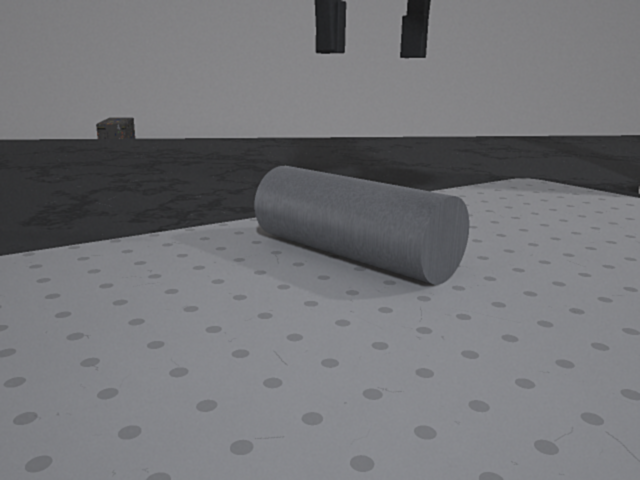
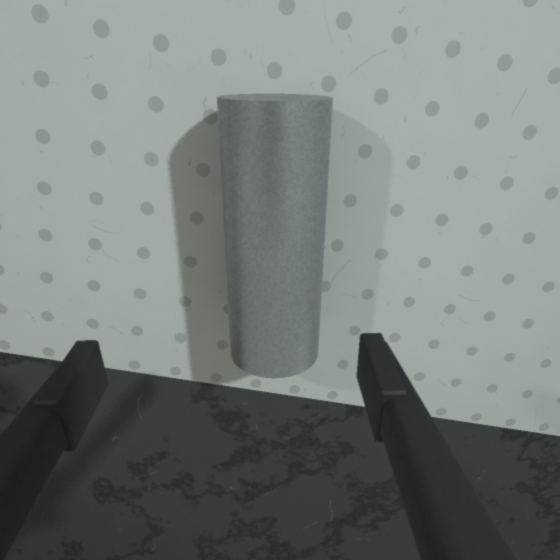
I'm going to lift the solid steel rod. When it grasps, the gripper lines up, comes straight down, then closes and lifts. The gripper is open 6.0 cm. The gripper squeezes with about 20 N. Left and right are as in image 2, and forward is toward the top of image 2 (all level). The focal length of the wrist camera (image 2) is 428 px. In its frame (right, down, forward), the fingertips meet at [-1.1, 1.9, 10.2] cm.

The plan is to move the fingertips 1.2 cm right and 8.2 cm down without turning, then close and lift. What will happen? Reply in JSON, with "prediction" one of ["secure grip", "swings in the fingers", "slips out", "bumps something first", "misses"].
{"prediction": "secure grip"}

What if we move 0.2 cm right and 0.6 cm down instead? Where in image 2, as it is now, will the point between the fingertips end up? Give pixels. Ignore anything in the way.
[240, 344]

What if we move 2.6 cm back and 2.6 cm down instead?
[241, 373]

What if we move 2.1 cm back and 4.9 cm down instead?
[244, 323]

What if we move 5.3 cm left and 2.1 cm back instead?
[27, 429]

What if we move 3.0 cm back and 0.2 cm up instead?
[237, 456]

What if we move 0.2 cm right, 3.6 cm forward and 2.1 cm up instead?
[222, 252]

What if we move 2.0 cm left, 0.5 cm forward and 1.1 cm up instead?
[128, 372]

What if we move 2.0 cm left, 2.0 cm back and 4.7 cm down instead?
[188, 325]
